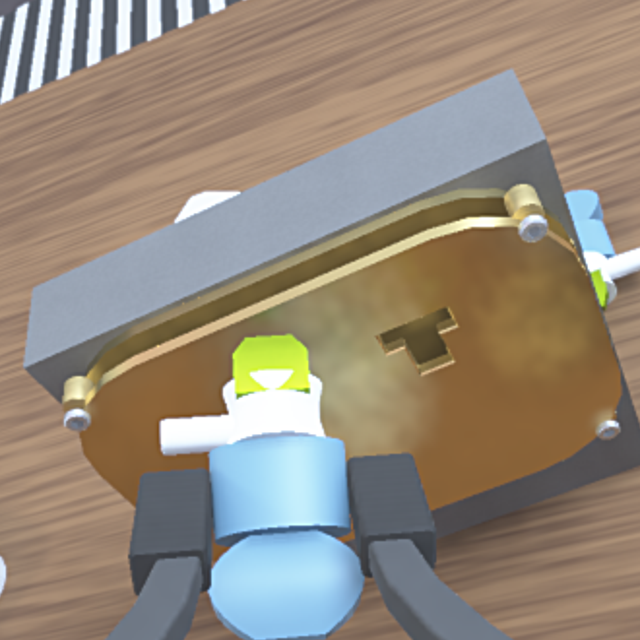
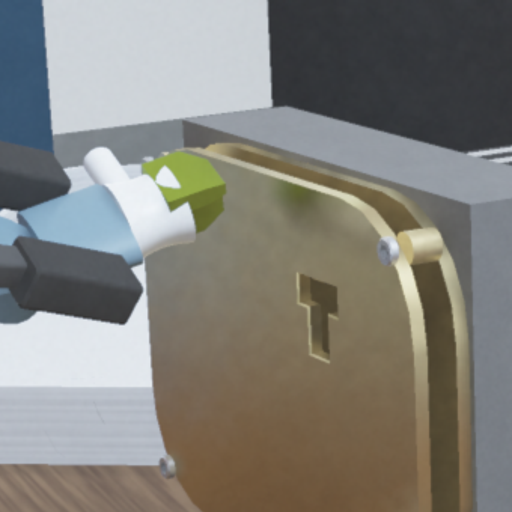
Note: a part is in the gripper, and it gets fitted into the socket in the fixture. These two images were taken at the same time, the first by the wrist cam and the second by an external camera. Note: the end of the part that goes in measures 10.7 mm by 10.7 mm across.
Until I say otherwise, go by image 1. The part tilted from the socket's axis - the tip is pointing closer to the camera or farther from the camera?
Closer

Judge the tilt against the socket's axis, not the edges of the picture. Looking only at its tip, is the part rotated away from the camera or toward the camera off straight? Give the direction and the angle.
Toward the camera, 15°

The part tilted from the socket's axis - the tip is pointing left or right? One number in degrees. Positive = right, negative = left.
+4

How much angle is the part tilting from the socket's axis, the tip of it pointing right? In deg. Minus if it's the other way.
+4

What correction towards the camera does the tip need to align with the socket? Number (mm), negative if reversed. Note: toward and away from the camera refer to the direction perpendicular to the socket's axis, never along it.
-12.0

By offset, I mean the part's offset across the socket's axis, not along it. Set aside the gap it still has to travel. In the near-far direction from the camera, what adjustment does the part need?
Move it farther from the camera.

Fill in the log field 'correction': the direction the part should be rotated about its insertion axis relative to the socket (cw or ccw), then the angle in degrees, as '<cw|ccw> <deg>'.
ccw 24

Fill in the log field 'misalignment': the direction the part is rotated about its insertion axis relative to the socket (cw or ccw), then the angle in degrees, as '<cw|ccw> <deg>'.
cw 24
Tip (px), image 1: [269, 348]
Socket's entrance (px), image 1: [424, 345]
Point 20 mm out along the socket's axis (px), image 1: [449, 437]
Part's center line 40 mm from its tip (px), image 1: [288, 605]
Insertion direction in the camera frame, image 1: [-0.14, -0.73, 0.66]
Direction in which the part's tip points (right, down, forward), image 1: [-0.10, -0.89, 0.45]
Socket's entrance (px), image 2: [318, 319]
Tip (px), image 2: [218, 188]
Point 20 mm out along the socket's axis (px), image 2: [201, 340]
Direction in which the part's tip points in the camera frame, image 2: [0.88, -0.35, 0.31]
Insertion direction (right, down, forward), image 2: [0.85, -0.18, 0.50]
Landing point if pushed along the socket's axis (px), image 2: [251, 183]
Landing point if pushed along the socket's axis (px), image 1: [266, 321]

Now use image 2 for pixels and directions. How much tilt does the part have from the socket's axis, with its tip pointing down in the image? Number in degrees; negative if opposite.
-11

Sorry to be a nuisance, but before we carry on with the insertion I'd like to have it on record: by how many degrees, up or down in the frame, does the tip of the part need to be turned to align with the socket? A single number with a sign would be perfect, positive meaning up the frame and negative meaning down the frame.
-11°

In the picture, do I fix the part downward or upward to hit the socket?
Fix it downward in the picture.

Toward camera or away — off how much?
14.9 mm away from the camera.

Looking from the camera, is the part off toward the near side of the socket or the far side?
Far side

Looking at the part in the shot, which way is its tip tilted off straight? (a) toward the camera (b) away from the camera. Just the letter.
a

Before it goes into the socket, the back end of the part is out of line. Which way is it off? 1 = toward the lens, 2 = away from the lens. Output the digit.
2
